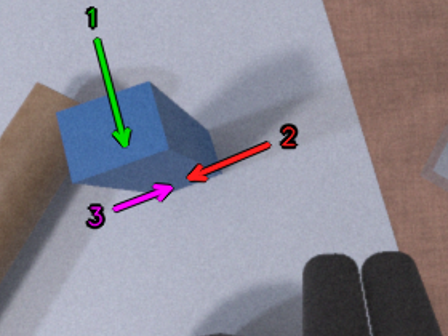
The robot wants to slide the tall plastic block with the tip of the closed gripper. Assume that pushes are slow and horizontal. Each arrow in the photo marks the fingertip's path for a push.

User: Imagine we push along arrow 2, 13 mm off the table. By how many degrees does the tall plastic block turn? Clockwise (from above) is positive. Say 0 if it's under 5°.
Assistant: 58
